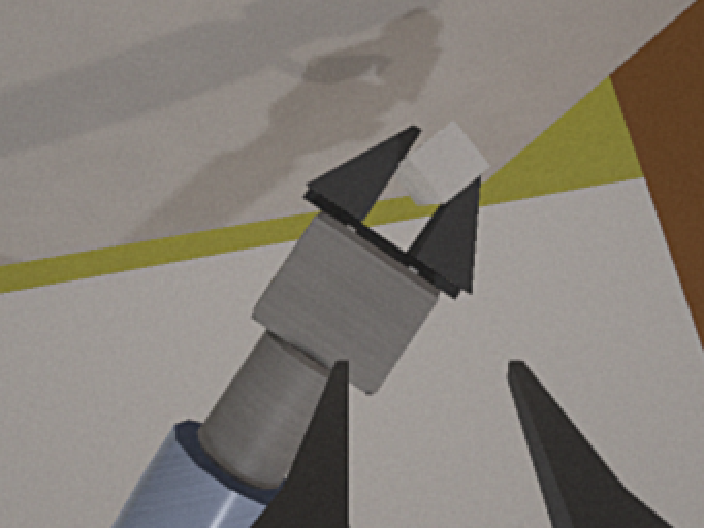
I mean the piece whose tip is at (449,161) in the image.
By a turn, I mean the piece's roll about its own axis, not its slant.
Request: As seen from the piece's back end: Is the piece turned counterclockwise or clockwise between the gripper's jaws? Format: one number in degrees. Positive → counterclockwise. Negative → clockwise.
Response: 17
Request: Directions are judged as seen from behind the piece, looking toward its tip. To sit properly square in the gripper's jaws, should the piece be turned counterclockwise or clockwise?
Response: Clockwise
